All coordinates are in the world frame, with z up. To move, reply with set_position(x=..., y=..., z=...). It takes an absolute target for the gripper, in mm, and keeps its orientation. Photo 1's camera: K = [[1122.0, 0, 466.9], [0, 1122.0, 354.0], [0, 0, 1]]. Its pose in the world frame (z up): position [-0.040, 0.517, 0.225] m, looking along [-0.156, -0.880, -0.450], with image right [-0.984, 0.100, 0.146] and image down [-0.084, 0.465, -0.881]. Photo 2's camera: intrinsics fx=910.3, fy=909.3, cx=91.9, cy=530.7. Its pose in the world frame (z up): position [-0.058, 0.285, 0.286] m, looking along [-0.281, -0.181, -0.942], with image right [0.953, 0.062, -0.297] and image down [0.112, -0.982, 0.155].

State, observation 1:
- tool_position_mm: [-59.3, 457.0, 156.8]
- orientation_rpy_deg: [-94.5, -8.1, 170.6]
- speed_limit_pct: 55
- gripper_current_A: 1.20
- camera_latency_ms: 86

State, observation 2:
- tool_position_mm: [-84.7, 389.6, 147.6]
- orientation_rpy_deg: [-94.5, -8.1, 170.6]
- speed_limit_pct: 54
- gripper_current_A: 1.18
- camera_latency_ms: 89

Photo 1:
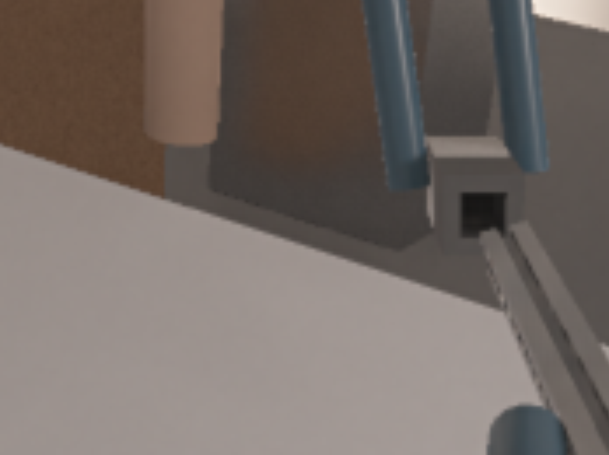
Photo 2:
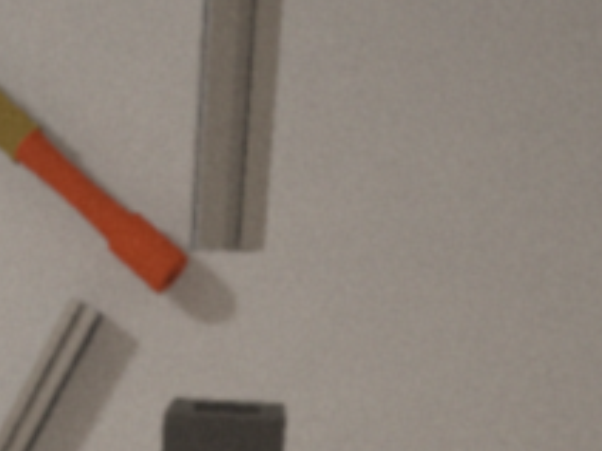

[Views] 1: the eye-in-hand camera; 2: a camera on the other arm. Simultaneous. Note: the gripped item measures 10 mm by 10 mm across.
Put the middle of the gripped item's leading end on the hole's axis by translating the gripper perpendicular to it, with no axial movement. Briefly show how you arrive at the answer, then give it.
Now at [-84.7, 389.6, 147.6]
Move by [2.1, -0.1, 0.8]
x: -84.7 + 2.1 = -82.6
y: 389.6 - 0.1 = 389.5
z: 147.6 + 0.8 = 148.4
=> set_position(x=-82.6, y=389.5, z=148.4)

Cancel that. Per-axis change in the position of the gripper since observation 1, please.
[-25.4, -67.4, -9.2]
